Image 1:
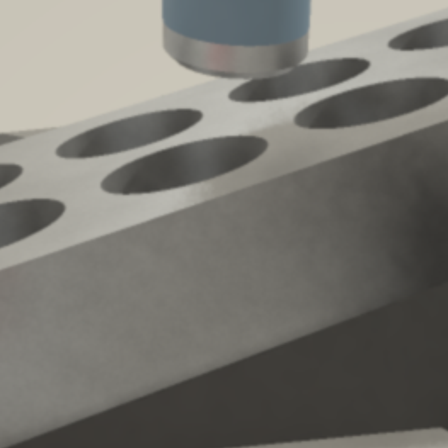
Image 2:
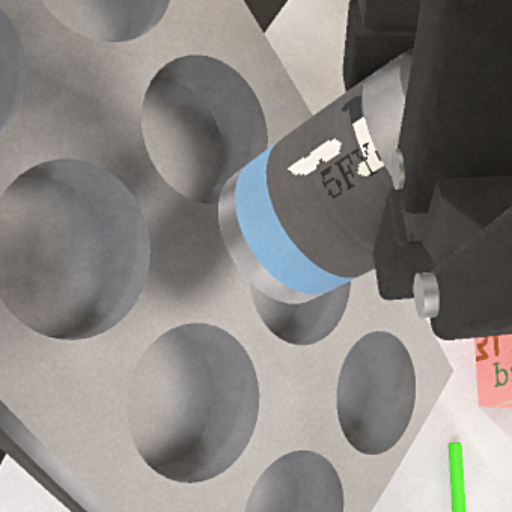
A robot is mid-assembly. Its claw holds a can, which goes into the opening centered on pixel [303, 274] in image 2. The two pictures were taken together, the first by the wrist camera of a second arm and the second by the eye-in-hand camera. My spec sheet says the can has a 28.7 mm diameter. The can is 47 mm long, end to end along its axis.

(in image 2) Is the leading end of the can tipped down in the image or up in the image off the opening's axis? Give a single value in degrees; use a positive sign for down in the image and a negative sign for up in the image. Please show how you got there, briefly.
Leading end at (270, 238)
20 mm back along its center line: (344, 193)
If it were straight, that would be at (346, 227)
The difference has a component of 34.8 px up in the image
At about 5.66 px/mm, that's 34.8 / 5.66 = 6.1 mm
Its rear end leans asin(6.1 / 20) = 18° that way, so its leading end points down in the image
Answer: 18
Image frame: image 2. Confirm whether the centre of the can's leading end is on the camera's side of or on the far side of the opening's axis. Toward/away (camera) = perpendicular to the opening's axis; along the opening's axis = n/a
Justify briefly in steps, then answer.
Image 2: leading end at (270, 238), opening at (303, 274)
Image 1: leading end at (235, 57), opening at (184, 163)
Let g be the gap along the axis, d the offset away from image 2's camera, and s the offset downward in image 2
s ≈ -8.5 mm
In image 2 it looks -5.8 mm out along the axis: 0.69 g + 0.72 d + 0.03 s = -5.8
In image 1 it looks 17.4 mm out along the axis: 0.97 g - 0.22 d + 0.08 s = 17.4
Solving: g = 13.9 mm, d = -21.0 mm
Answer: camera's side
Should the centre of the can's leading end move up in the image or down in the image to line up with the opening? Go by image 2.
down
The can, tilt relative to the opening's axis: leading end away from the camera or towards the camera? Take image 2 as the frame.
towards
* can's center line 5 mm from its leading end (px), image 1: (236, 32)
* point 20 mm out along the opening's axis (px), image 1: (154, 59)
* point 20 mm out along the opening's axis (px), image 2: (368, 269)
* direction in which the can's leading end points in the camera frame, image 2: [-0.68, 0.32, 0.66]
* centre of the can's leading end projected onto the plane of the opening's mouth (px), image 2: (227, 244)
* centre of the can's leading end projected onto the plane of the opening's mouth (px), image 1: (252, 125)
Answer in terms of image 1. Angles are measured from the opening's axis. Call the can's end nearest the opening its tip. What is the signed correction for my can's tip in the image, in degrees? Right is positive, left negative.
15°
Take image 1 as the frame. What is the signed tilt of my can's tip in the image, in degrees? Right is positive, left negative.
-15°
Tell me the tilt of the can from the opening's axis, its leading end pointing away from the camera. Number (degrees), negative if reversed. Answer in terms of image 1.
10
